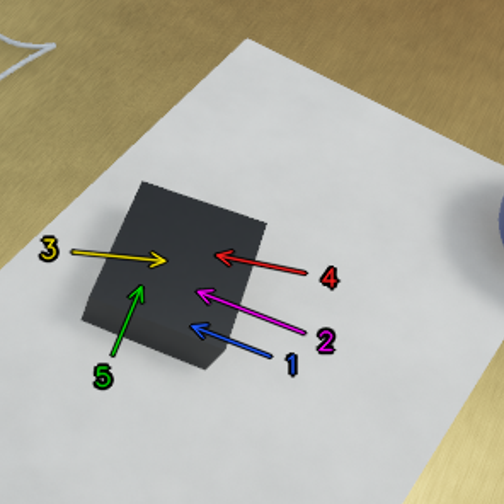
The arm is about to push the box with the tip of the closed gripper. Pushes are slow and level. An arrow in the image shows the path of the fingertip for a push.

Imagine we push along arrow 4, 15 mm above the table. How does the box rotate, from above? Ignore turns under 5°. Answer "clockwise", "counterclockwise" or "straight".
counterclockwise
